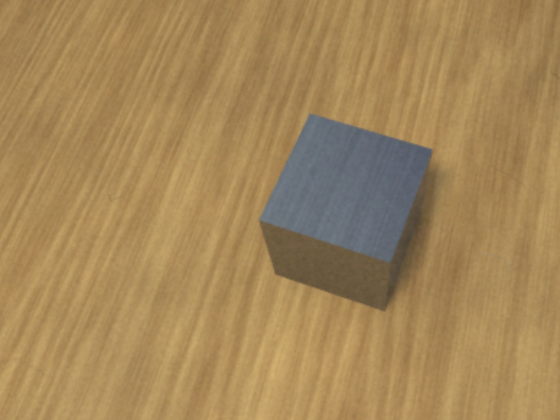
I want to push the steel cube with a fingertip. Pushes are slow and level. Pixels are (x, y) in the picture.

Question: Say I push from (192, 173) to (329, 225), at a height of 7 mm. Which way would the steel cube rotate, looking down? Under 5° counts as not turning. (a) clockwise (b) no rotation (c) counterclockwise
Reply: b
